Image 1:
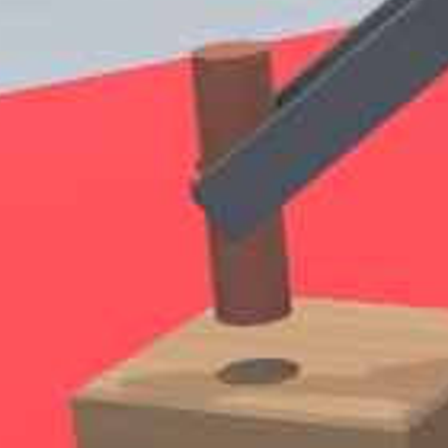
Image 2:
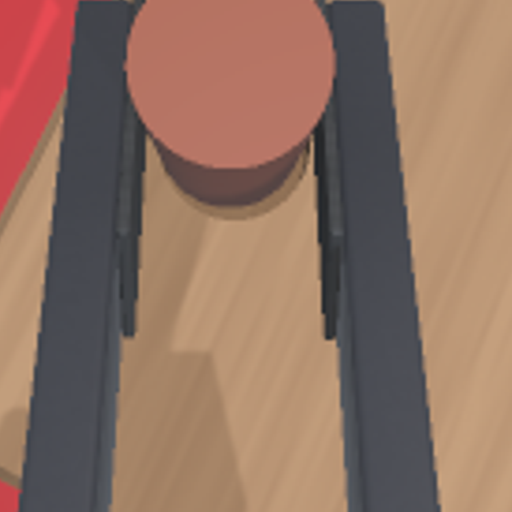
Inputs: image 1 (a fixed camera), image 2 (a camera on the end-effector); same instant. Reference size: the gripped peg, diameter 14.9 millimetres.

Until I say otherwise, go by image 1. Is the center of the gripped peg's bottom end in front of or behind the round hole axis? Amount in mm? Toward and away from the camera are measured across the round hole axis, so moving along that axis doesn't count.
In front, 1 mm
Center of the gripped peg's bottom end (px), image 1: (253, 313)
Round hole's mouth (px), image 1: (258, 372)
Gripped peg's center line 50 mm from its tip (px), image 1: (230, 55)
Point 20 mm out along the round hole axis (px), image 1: (249, 272)
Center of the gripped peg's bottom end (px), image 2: (229, 132)
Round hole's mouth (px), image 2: (234, 141)
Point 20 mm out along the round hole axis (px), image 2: (235, 122)
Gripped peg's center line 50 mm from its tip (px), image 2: (230, 63)
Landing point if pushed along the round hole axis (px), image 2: (229, 143)
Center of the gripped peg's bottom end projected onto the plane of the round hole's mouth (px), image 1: (258, 372)
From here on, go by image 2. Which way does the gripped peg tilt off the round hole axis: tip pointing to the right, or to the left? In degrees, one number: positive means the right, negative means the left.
0
